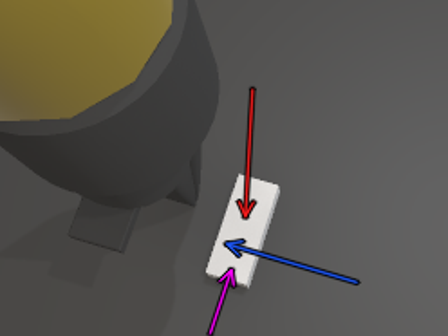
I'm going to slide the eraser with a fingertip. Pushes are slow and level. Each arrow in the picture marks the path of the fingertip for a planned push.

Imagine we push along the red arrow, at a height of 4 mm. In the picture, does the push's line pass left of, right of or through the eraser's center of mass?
Through it

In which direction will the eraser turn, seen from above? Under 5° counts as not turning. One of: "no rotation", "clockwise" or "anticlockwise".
no rotation
